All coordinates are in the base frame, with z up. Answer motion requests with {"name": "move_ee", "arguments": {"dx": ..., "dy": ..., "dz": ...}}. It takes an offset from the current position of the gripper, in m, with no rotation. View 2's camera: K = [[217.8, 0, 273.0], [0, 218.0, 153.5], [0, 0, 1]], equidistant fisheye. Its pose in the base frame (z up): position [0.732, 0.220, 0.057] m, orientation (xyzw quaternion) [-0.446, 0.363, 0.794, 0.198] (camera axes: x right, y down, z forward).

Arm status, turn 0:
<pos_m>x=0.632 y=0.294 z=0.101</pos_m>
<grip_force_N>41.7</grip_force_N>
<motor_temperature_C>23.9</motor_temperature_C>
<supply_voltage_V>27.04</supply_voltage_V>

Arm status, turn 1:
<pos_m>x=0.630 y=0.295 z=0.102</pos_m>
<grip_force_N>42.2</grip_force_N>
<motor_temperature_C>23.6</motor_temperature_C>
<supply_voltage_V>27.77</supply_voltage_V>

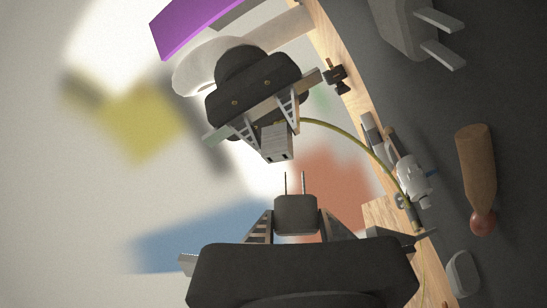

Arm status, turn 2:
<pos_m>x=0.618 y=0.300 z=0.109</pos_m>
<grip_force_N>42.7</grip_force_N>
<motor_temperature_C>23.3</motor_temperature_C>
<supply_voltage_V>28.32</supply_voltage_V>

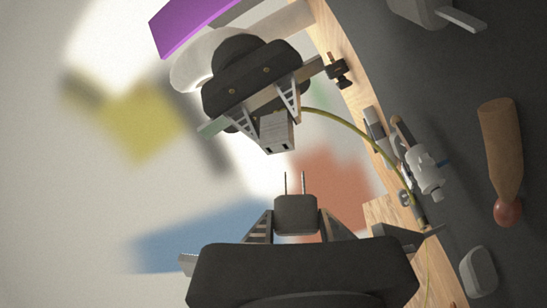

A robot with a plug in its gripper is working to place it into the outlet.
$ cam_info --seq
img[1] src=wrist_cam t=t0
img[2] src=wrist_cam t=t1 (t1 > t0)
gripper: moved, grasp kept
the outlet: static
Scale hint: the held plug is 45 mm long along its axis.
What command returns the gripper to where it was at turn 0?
{"name": "move_ee", "arguments": {"dx": 0.014, "dy": -0.006, "dz": -0.008}}

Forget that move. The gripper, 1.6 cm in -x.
{"name": "move_ee", "arguments": {"dx": -0.016, "dy": 0.000, "dz": 0.000}}

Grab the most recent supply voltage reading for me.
28.32 V
